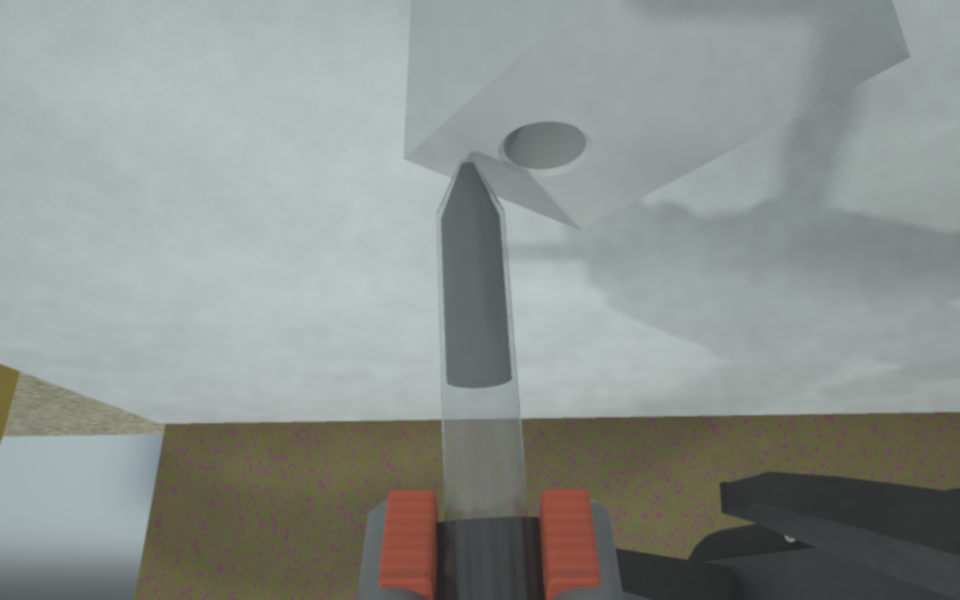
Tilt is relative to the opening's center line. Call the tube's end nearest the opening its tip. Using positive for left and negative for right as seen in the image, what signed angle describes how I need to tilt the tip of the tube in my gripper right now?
-3°
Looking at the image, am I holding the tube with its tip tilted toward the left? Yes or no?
Yes
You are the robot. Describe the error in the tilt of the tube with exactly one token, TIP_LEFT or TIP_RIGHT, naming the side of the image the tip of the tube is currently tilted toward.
TIP_LEFT
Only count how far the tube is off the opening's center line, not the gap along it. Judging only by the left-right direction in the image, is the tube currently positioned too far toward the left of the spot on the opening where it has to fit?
Yes
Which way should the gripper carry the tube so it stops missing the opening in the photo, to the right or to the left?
It should carry it to the right.
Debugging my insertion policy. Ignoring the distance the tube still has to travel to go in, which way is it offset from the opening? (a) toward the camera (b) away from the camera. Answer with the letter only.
a
